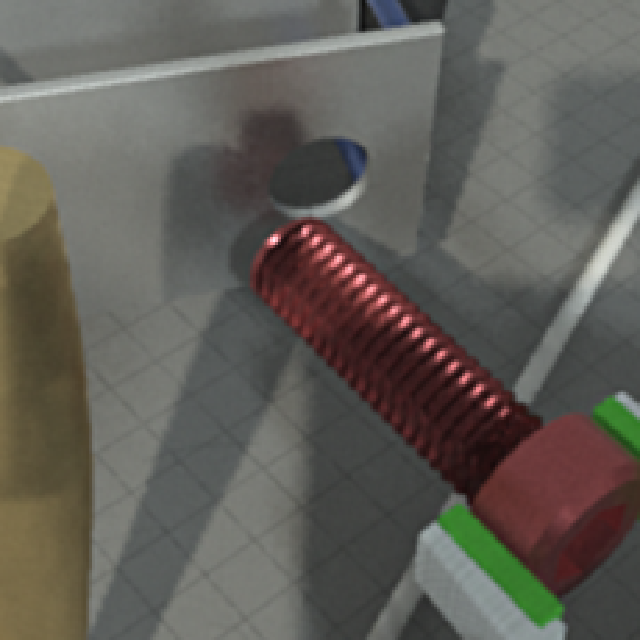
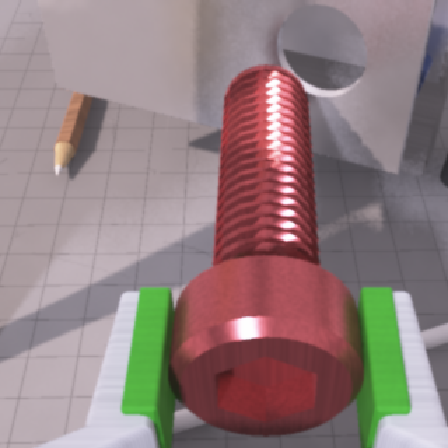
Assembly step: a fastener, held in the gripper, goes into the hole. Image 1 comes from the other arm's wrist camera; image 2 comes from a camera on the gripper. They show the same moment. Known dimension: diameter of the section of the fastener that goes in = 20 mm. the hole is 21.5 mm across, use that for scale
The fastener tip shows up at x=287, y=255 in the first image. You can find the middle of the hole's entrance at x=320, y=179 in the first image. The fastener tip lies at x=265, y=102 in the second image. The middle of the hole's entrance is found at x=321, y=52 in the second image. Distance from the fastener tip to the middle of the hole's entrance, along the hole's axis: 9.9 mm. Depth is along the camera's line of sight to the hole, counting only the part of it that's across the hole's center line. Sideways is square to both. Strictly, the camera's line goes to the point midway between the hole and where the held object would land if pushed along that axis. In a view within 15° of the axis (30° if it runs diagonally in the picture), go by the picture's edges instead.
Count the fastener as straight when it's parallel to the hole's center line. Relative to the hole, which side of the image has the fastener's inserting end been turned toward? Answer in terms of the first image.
Left
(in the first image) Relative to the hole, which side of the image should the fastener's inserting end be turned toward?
Right
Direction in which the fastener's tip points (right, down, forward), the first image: [-0.62, -0.55, 0.56]
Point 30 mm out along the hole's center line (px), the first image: x=368, y=286
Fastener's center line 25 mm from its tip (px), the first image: x=370, y=333
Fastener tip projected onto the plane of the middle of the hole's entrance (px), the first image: x=274, y=220
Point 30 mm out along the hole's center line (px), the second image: x=273, y=122
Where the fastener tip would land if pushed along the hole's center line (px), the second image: x=281, y=81
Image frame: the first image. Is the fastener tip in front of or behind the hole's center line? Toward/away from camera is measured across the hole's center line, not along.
Behind
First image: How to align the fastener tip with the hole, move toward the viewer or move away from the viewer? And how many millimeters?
5.8 mm toward
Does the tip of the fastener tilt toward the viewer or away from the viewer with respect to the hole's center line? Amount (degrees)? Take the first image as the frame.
7.3° toward
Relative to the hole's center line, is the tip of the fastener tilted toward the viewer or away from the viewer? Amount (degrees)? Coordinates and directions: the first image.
7.3° toward
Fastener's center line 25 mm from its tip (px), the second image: x=265, y=169
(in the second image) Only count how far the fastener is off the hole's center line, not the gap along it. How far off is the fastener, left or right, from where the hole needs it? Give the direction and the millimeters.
3.7 mm left
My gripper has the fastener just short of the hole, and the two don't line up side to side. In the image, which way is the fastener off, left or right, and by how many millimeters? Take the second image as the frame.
Left, 3.7 mm
